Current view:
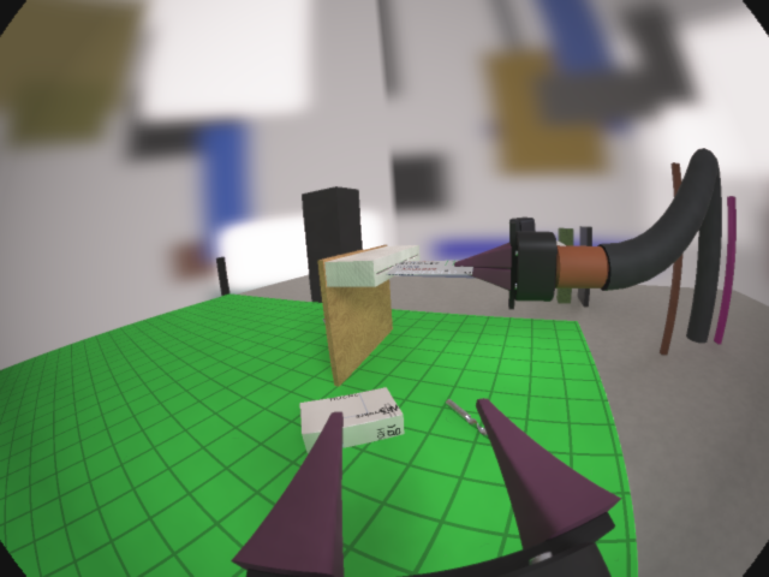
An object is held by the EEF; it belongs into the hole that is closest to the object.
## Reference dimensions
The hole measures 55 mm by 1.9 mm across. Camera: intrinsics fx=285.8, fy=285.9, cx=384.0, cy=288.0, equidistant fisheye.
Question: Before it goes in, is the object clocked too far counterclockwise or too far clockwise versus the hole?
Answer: counterclockwise
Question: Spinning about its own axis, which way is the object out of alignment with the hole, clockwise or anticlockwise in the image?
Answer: It's out anticlockwise.
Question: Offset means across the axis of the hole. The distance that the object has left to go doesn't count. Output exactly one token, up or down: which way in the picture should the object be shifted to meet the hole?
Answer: down
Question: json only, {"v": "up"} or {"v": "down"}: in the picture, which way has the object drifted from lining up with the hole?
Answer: {"v": "up"}
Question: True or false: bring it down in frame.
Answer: True
